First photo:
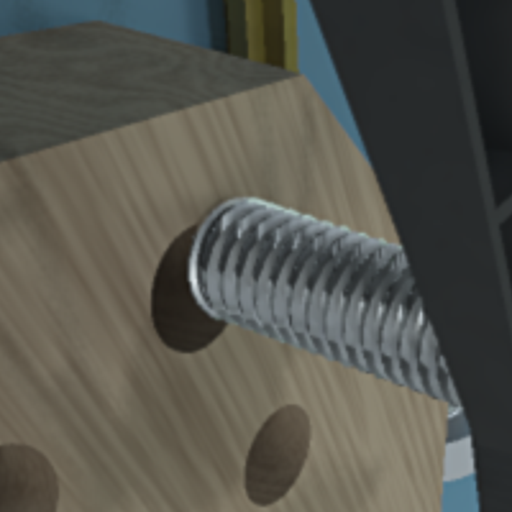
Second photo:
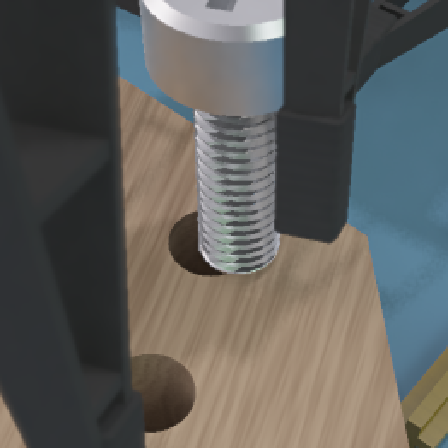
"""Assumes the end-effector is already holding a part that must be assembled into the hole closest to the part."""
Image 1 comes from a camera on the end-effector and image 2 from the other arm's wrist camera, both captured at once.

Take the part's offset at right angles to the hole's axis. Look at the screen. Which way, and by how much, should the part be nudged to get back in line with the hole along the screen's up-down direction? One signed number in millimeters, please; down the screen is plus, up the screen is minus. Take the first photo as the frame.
+6 mm

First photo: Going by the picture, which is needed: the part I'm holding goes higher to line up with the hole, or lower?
lower

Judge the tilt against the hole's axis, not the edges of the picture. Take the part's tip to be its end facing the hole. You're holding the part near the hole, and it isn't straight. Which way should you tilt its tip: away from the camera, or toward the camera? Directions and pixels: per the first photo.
toward

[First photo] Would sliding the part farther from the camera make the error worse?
Yes

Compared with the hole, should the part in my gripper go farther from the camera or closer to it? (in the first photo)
It should go closer to the camera.
